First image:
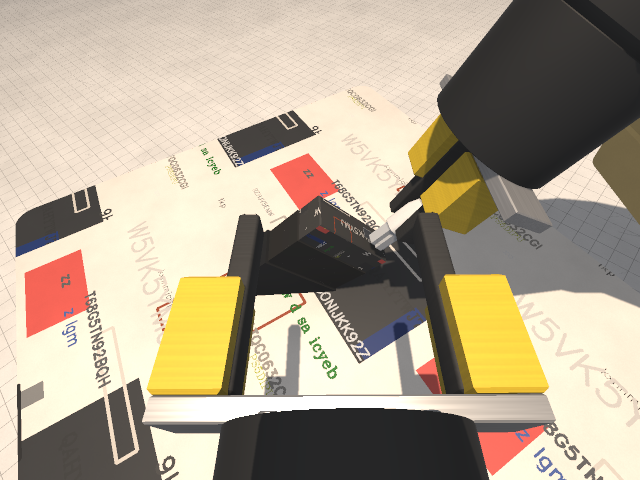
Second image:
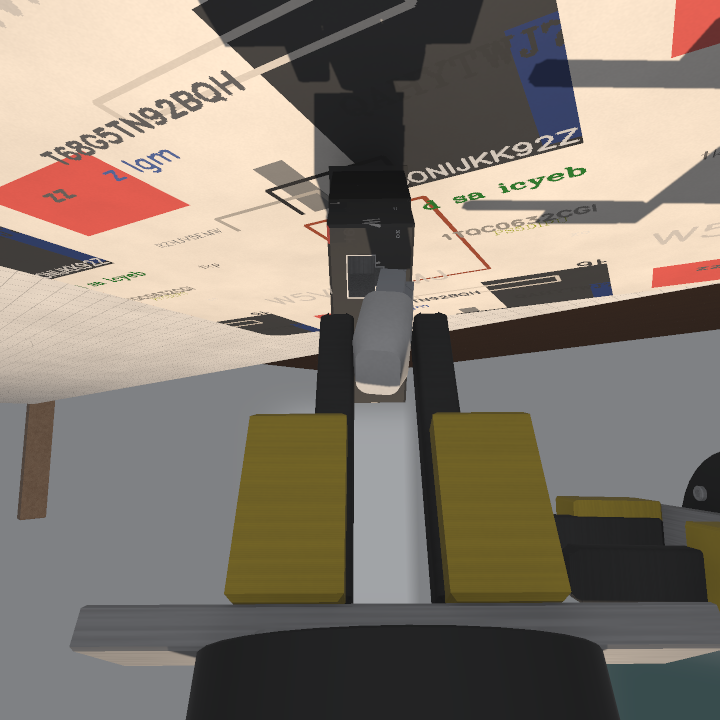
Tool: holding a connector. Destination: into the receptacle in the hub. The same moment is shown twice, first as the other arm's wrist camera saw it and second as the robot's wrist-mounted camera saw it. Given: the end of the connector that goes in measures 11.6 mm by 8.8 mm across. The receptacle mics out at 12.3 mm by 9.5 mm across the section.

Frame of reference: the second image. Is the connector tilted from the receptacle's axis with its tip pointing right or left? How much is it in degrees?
8° right

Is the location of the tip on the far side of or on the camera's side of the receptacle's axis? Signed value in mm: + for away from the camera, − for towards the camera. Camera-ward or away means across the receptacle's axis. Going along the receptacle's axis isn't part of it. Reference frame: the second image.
1.8

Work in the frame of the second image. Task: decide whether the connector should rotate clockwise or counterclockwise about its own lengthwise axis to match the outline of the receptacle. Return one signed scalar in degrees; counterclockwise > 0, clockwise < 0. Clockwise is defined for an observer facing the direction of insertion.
0
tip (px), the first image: [375, 242]
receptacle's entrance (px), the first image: [370, 235]
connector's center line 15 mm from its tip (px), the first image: [394, 229]
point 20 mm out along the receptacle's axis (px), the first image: [395, 221]
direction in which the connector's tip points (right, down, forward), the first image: [-0.68, 0.54, 0.50]
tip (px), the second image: [392, 288]
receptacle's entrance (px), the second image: [361, 277]
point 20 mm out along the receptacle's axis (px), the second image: [361, 314]
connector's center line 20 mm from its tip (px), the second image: [385, 328]
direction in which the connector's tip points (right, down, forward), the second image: [0.14, -0.57, 0.81]
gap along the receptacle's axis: 4.3 mm
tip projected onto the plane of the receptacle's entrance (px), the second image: [392, 281]
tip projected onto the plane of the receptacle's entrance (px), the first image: [370, 245]
